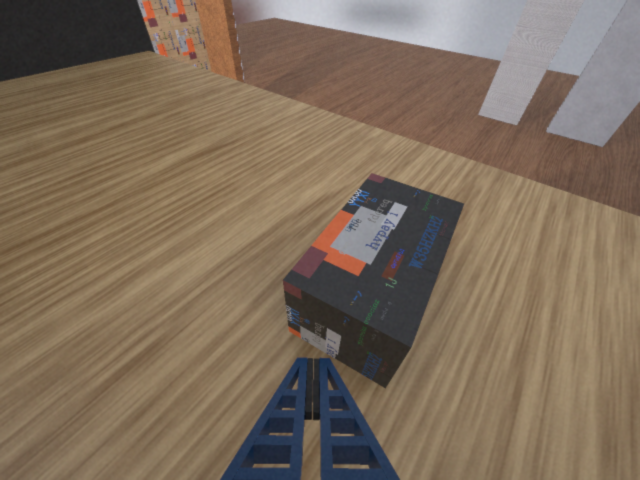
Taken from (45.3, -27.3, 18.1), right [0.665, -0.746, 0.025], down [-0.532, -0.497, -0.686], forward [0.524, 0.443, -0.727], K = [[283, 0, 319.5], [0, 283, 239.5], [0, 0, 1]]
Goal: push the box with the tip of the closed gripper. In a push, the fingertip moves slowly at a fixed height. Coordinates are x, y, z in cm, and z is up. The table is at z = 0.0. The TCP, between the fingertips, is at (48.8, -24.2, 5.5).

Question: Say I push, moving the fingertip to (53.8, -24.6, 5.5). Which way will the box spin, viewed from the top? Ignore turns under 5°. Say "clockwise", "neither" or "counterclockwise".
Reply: counterclockwise

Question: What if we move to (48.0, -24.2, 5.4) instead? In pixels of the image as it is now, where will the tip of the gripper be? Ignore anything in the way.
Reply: (300, 377)

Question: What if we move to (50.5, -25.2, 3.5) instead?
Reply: (350, 363)

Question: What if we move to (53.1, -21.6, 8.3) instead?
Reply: (333, 235)

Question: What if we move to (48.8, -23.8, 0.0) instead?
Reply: (306, 391)

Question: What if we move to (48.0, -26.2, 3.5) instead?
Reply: (333, 420)

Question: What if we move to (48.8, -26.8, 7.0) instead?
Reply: (366, 395)
